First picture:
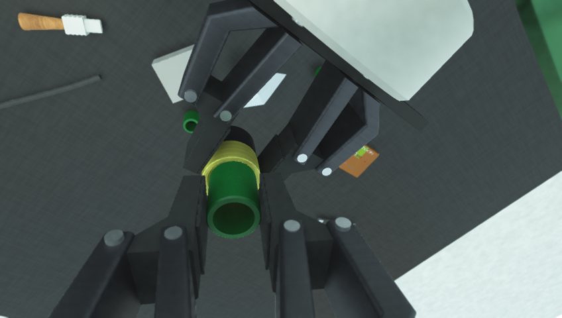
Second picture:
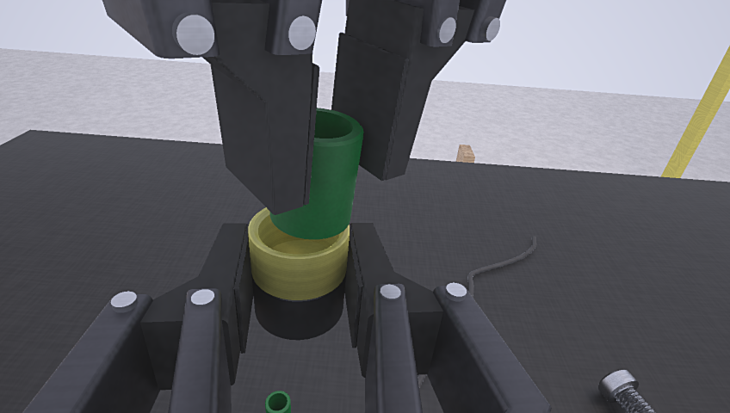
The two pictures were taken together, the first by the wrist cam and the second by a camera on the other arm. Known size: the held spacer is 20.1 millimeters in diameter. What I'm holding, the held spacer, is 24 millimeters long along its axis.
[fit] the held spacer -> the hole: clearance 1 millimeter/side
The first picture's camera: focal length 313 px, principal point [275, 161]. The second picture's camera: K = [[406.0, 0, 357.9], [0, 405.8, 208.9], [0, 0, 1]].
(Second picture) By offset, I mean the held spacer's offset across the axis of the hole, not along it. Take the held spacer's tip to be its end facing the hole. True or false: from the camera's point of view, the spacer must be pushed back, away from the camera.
True
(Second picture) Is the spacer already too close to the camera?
Yes
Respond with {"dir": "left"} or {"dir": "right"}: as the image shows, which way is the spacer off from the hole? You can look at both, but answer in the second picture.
{"dir": "right"}
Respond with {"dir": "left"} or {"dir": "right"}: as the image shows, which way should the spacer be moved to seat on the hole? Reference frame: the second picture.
{"dir": "left"}
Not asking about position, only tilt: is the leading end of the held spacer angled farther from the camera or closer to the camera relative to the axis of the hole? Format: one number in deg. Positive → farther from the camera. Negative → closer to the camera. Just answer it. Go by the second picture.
1.7
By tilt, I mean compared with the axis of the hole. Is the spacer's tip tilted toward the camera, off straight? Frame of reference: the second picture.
No.
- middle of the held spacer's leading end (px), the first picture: [232, 181]
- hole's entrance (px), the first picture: [231, 182]
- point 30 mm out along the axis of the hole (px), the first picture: [235, 230]
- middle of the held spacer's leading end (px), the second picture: [310, 214]
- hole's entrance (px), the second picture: [299, 225]
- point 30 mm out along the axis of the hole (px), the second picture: [299, 118]
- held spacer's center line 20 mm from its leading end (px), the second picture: [316, 141]
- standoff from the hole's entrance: 6.8 mm
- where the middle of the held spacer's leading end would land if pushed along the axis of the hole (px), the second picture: [310, 236]
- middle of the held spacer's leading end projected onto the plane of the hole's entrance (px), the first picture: [232, 172]
